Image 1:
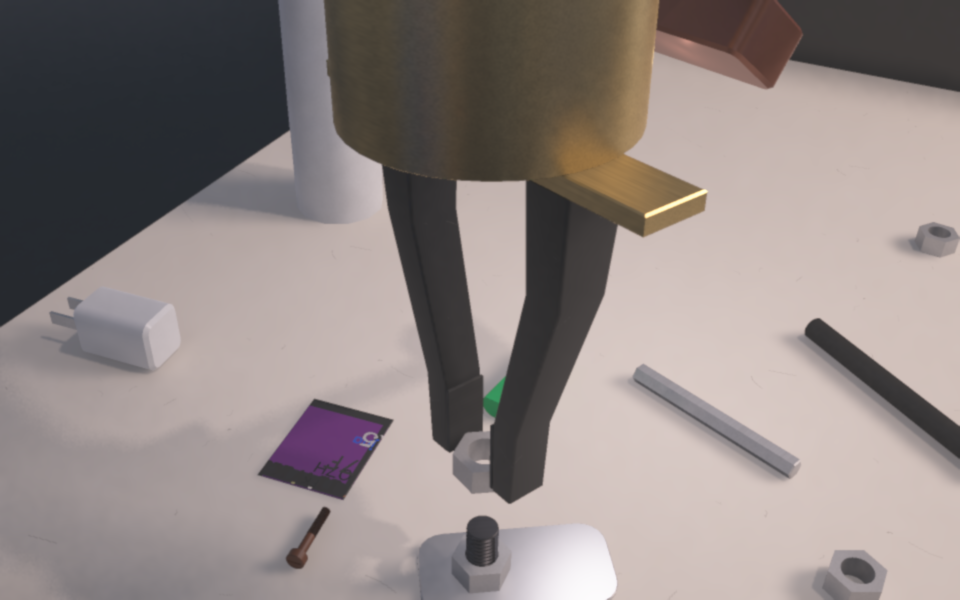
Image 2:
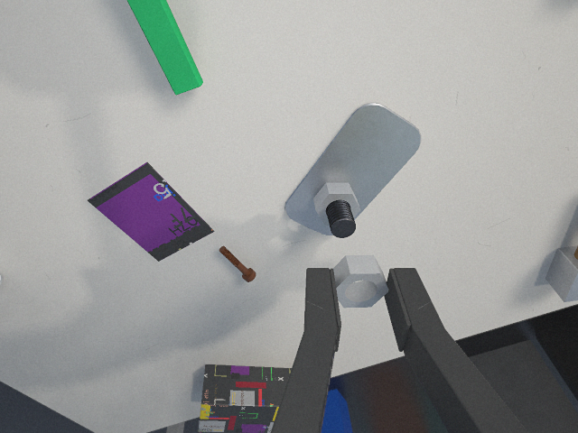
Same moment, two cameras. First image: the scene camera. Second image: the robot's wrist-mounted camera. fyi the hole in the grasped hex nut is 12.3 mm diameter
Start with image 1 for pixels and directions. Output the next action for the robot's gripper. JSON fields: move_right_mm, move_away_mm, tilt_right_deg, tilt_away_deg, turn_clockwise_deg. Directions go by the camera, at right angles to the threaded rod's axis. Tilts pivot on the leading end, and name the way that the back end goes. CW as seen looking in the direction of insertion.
{"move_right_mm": 0.0, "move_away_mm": 0.0, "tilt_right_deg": 0, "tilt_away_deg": 0, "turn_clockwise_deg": 0}
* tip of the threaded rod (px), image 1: [482, 526]
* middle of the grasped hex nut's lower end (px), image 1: [484, 472]
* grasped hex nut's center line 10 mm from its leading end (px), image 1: [485, 451]
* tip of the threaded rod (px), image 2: [343, 229]
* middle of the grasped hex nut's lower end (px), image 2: [355, 272]
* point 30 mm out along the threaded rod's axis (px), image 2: [357, 277]
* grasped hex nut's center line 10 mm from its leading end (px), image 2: [361, 290]
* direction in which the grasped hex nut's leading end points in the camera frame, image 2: [-0.05, -0.62, 0.79]
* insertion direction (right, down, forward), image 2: [-0.06, -0.62, 0.79]
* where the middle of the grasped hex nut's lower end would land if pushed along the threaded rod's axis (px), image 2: [343, 229]
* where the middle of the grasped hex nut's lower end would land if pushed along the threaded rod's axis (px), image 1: [482, 526]
